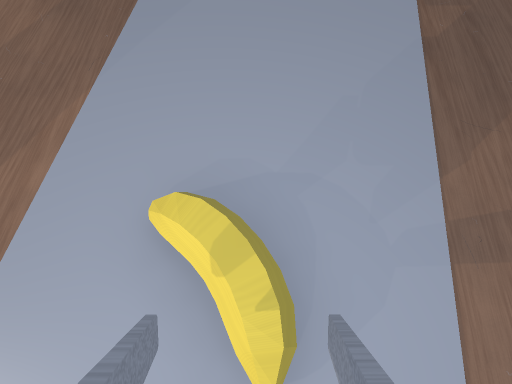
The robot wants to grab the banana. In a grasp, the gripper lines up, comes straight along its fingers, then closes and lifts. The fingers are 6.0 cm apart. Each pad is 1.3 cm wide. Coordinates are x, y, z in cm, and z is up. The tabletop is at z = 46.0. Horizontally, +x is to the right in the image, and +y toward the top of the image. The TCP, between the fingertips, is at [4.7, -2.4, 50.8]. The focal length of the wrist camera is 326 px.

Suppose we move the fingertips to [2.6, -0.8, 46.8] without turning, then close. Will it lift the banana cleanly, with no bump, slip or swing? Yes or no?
No
